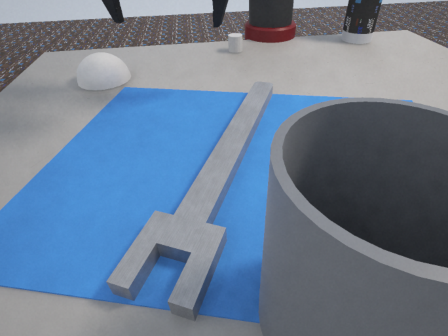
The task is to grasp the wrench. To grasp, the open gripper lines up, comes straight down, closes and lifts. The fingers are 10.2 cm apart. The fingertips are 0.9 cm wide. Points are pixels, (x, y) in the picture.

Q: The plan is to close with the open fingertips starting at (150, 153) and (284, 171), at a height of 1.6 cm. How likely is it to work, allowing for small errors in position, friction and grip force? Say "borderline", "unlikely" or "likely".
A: unlikely
